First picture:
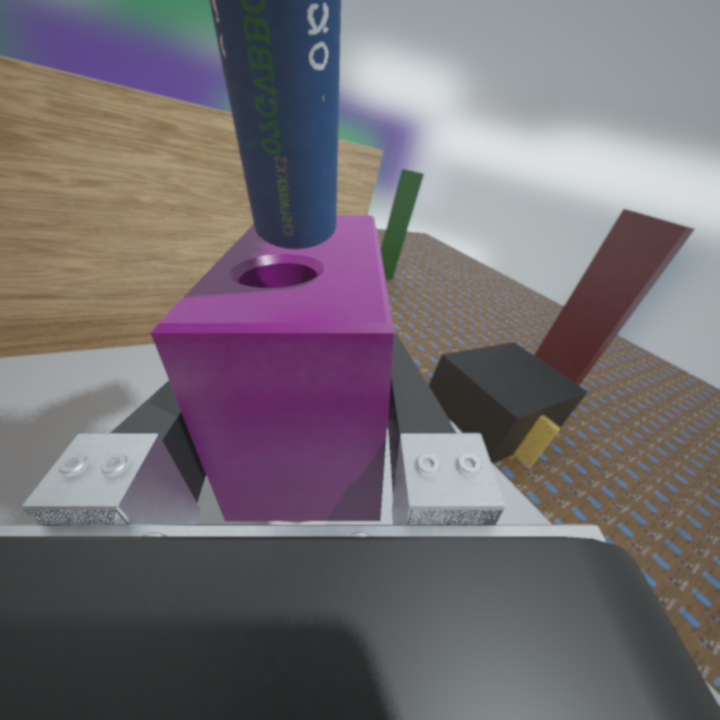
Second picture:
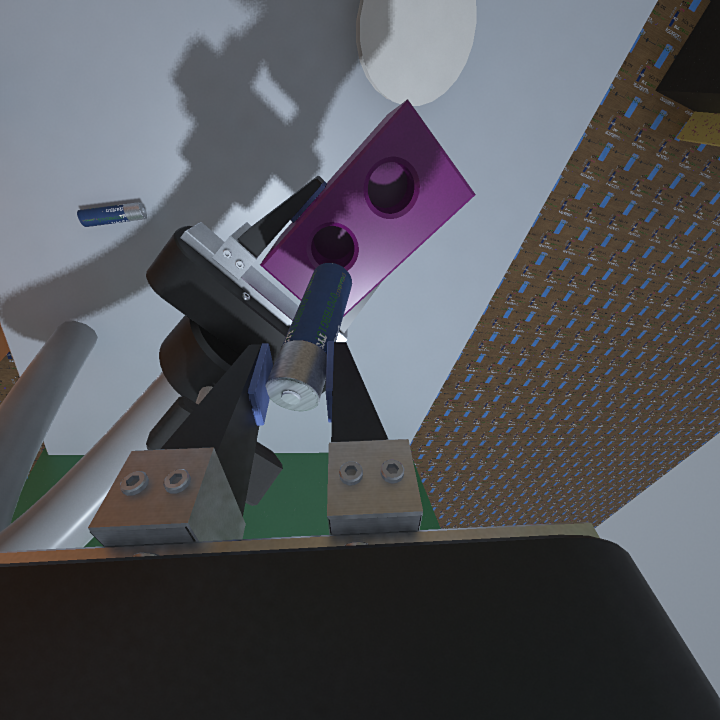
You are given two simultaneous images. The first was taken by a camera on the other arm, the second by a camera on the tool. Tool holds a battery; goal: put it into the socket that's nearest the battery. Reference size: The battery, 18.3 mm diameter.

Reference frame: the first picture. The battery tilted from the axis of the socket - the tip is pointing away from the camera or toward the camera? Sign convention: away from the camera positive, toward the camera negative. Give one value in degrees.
20.2
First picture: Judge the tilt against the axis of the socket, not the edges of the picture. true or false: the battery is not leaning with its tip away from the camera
false
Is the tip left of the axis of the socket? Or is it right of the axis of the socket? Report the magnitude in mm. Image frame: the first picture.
Right, 5.6 mm
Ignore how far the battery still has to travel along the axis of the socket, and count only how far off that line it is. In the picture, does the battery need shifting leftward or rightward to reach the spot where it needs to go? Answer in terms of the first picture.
It needs shifting leftward.
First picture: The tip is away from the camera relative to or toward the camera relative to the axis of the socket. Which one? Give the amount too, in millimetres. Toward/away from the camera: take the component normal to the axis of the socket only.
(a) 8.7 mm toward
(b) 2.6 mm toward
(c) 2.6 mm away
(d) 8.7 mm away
a
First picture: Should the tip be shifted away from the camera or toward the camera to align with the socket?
Away
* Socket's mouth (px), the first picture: [277, 269]
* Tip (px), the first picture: [296, 224]
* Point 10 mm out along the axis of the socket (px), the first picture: [272, 230]
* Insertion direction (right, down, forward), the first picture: [0.00, 0.82, 0.57]
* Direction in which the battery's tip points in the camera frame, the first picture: [-0.07, 0.58, 0.81]
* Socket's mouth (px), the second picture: [332, 249]
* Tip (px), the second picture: [332, 280]
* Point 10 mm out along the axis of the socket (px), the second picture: [332, 255]
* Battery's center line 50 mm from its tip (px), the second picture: [303, 362]
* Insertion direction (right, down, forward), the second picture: [-0.04, -0.51, 0.86]
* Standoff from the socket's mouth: 13.2 mm
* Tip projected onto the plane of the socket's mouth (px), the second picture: [332, 271]
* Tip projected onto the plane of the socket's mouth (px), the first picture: [301, 280]
